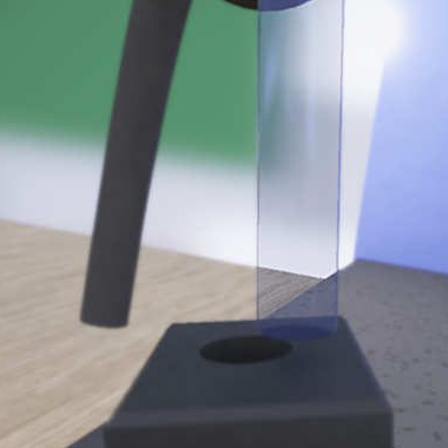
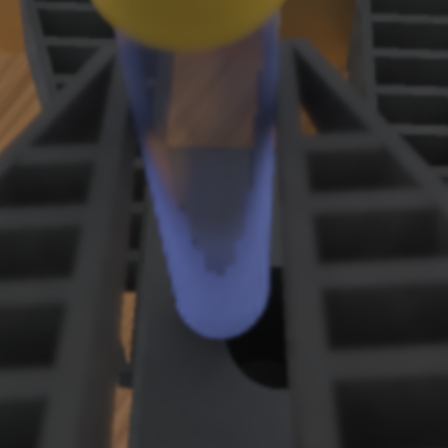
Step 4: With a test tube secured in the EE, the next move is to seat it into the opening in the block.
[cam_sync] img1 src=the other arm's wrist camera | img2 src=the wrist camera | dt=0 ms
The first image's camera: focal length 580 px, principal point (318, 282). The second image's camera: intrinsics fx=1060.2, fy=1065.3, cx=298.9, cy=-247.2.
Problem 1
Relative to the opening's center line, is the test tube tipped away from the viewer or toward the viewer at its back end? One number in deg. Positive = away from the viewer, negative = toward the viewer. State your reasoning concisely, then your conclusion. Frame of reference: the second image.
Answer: If it were straight, the test tube would be seen about 18° from end-on
It's seen about 14° from end-on
Its back end leans 18 - 14 = 4° toward the viewer, so its tip points away from the viewer
So: -4

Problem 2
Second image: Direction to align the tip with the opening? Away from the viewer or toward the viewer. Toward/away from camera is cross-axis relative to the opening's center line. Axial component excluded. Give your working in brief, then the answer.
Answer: The second image: tip at (221, 287), opening at (280, 325)
The first image: tip at (296, 332), opening at (246, 348)
Let g be the gap along the axis, d the offset away from the second image's camera, and s the offset to the right in the second image
s ≈ -7.3 mm
In the second image it looks 2.2 mm out along the axis: 0.28 g + 0.96 d + 0.09 s = 2.2
In the first image it looks 1.8 mm out along the axis: 0.95 g - 0.29 d + 0.05 s = 1.8
Solving: g = 2.9 mm, d = 2.1 mm
So: toward

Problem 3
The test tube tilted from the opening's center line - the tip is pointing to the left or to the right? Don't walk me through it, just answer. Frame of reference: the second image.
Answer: right

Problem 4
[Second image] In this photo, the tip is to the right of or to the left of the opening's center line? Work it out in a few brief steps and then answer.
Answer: Tip at (221, 287), opening at (280, 325)
Gap along the axis ≈ 2.9 mm
Pushed straight in, it lands at (220, 295)
Its miss has a component of 63.1 px to the left
Scale that way ≈ 8.64 px/mm
Offset = 63.1 / 8.64 = 7.3 mm
So: left
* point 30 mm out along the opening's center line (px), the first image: (235, 126)
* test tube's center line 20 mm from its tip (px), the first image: (298, 181)
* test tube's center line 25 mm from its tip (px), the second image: (215, 217)
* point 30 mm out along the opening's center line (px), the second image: (301, 226)
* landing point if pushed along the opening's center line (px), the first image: (297, 353)

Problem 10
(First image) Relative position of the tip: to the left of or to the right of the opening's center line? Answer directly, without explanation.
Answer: right

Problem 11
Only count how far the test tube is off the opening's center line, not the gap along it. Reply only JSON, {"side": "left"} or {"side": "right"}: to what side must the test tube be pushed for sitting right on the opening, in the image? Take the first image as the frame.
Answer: {"side": "left"}

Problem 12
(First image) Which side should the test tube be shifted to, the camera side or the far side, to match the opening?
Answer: The far side, 3.1 mm.

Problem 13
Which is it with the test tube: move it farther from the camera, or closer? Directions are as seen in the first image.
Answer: Move it farther from the camera, 3.1 mm.
